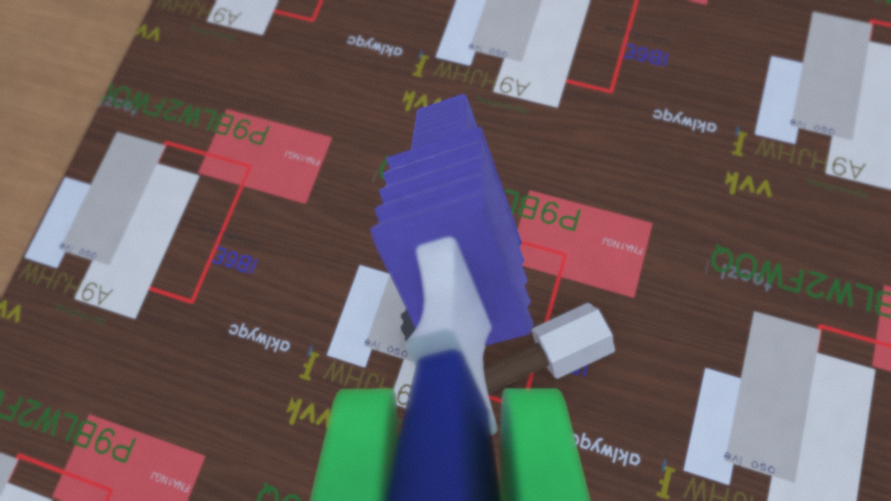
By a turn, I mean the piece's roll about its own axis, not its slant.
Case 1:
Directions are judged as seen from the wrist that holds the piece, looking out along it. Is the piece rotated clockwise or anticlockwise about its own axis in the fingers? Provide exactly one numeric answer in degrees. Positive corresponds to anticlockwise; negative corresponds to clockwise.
19
